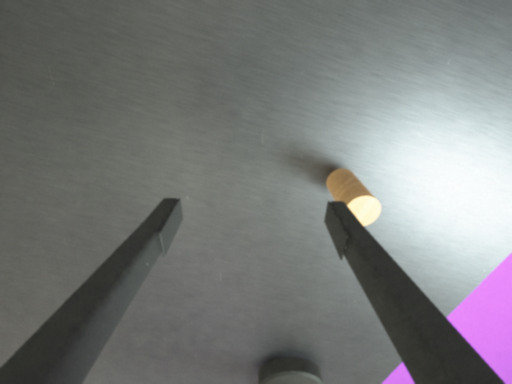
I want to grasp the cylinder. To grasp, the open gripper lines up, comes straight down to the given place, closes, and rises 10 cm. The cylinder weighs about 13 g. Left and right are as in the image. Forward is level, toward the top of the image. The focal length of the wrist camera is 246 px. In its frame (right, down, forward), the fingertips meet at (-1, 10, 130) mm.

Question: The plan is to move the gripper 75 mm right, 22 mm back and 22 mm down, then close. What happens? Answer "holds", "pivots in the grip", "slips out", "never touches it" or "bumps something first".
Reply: never touches it

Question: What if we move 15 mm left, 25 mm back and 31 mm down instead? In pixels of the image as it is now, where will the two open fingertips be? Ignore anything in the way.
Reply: (177, 215) and (288, 218)

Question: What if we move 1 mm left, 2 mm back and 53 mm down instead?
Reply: (201, 173) and (306, 175)

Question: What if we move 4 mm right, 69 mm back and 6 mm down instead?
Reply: (204, 290) and (316, 292)

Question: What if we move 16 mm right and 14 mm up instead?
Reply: (207, 223) and (366, 226)

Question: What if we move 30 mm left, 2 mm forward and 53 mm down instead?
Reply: (159, 168) and (265, 170)

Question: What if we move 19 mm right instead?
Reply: (218, 208) and (362, 211)

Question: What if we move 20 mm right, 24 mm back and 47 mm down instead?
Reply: (230, 203) and (333, 205)

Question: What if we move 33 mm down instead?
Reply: (195, 182) and (313, 184)
